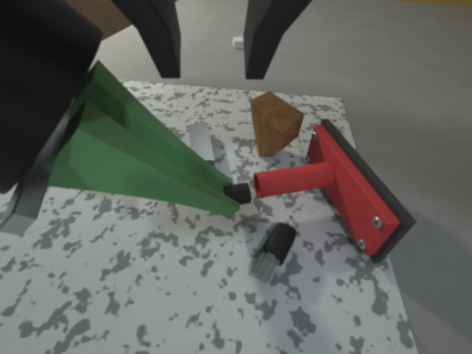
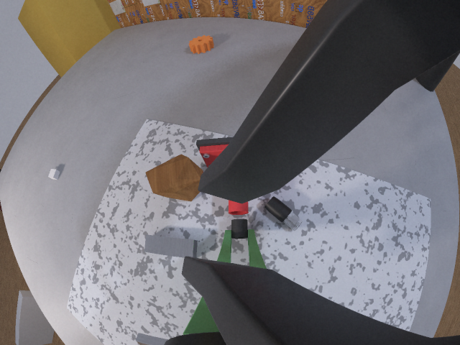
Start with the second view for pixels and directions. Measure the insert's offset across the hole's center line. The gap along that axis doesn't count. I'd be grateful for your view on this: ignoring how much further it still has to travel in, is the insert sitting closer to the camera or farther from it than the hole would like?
farther

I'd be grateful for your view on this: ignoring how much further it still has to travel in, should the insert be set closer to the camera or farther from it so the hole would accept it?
closer
